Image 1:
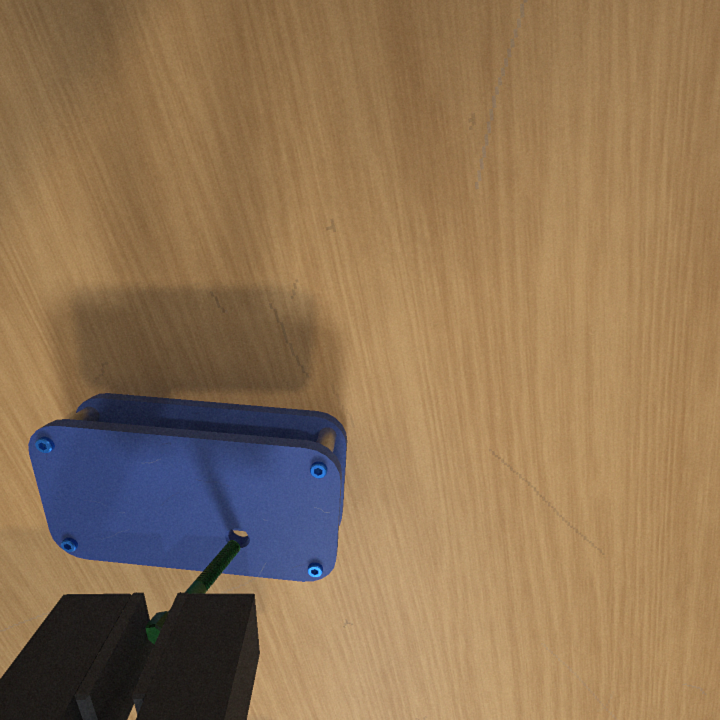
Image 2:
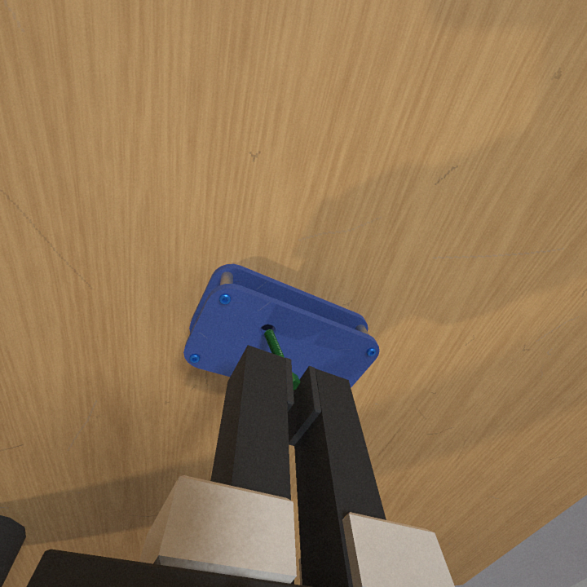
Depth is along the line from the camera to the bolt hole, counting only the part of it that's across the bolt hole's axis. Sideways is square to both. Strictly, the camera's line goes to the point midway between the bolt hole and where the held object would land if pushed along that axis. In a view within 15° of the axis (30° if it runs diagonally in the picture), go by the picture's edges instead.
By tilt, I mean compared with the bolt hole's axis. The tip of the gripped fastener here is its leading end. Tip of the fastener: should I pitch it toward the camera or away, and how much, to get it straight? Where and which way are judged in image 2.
Away, 8°
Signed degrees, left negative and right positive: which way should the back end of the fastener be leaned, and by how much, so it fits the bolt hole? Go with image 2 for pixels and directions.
-13°
